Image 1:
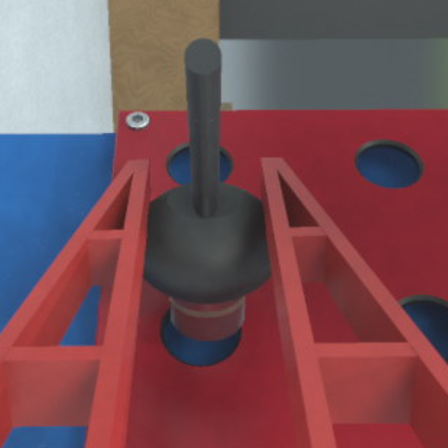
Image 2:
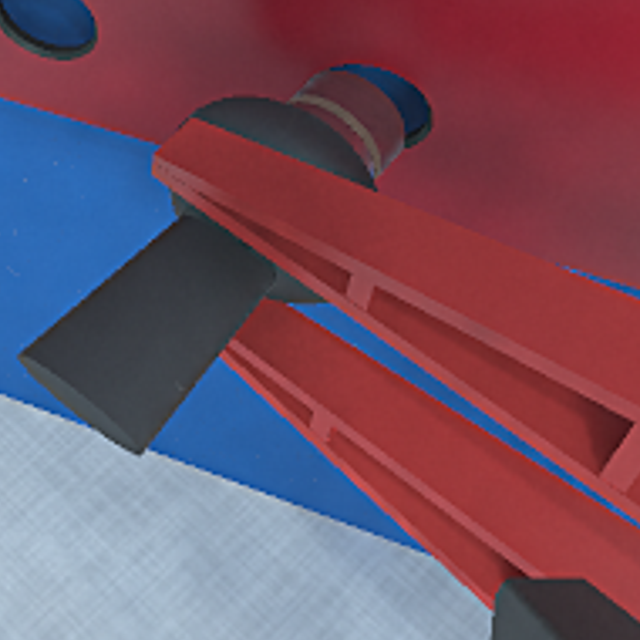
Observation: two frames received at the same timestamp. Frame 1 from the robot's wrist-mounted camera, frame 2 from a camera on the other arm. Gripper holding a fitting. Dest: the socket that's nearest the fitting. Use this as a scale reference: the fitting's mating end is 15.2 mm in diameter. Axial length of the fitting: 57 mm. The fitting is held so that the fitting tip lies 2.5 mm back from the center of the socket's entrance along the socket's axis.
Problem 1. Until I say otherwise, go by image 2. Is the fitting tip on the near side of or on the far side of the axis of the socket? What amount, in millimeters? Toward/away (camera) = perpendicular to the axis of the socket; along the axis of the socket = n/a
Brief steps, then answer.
Image 2: tip at (356, 113), socket at (368, 109)
Image 1: tip at (207, 318), socket at (200, 329)
Let g be the gap along the axis, d the offset away from image 2's camera, and s the offset to the right in image 2
s ≈ -1.2 mm
In image 2 it looks 1.0 mm out along the axis: 0.76 g + 0.65 d = 1.0
In image 1 it looks 1.4 mm across the axis (right is positive): -1.0 d - 0.05 s = 1.4
Solving: g = 2.5 mm, d = -1.3 mm
=> near side, 1.3 mm
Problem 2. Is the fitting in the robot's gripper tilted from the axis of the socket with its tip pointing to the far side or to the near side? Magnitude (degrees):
near side, 2°
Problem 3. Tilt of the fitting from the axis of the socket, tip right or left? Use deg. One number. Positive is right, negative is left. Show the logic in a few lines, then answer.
Tip at (356, 113)
50 mm back along its center line: (115, 364)
If it were straight, that would be at (243, 430)
The difference has a component of 143.8 px left
At about 8.76 px/mm, that's 143.8 / 8.76 = 16.4 mm
Its back end leans asin(16.4 / 50) = 19° that way, so its tip points right
=> 19
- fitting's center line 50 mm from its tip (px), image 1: (203, 92)
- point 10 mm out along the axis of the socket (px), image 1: (200, 301)
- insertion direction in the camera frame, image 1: [0.01, 0.72, 0.70]
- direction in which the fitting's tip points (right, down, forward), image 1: [0.03, 0.91, 0.42]
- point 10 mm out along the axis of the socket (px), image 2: (348, 164)
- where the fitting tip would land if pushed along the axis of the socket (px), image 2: (361, 99)
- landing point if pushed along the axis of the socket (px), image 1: (207, 324)
